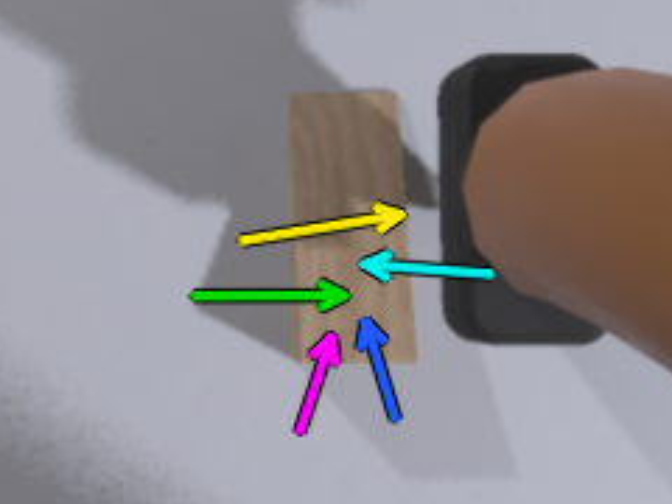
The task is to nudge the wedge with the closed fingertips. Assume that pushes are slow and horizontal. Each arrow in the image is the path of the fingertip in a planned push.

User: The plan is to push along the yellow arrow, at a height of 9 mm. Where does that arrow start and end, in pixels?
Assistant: From (243, 240) to (400, 214)

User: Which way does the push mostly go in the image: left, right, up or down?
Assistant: right

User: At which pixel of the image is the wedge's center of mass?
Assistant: (349, 262)

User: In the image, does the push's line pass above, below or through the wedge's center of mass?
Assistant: Above it

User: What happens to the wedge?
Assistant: It slides, and turns clockwise by about 35° (seen from above).
